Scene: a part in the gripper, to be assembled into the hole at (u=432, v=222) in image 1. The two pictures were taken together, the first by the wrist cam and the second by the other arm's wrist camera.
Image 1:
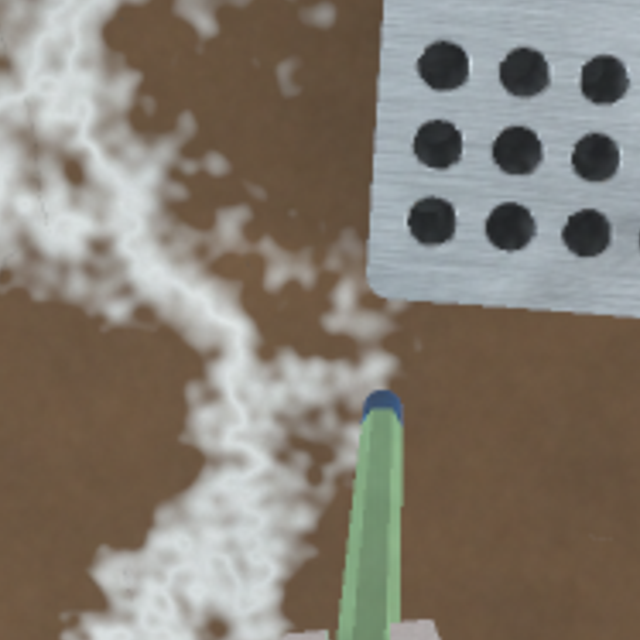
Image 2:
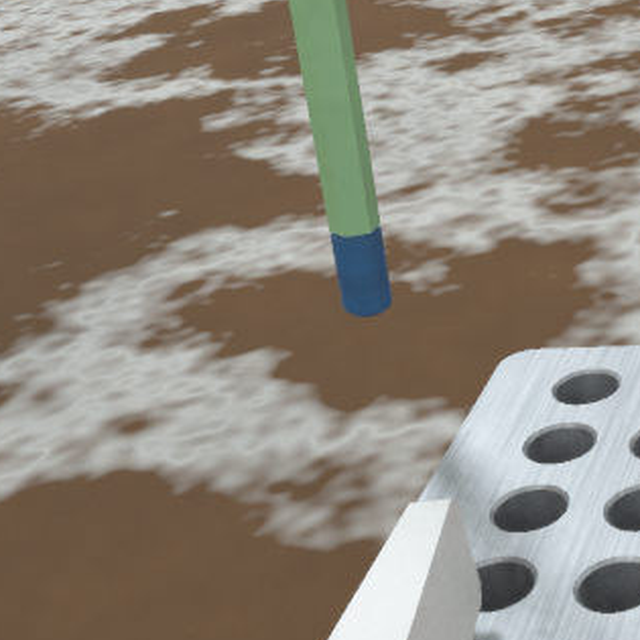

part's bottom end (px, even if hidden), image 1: [382, 406]
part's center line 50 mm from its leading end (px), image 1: [378, 479]
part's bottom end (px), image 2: [368, 308]
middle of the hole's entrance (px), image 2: [586, 386]
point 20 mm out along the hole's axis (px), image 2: [564, 276]
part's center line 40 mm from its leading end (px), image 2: [330, 77]
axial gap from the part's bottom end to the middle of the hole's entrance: 12 mm
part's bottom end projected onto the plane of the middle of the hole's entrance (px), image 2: [386, 368]
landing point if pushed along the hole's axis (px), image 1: [382, 387]

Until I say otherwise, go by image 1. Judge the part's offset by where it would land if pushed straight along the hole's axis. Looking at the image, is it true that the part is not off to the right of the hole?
Yes

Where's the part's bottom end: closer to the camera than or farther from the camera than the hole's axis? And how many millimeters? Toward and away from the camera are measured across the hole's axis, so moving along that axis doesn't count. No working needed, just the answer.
farther, 37 mm

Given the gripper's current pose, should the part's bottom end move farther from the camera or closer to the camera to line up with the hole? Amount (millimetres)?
closer, 37 mm

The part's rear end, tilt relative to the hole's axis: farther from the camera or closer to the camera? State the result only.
closer

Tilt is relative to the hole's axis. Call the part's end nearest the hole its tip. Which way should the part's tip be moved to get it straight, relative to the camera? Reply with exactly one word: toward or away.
toward

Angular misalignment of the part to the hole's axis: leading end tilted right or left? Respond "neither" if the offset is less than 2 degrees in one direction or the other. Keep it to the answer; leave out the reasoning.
neither

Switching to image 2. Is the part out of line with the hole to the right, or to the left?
left
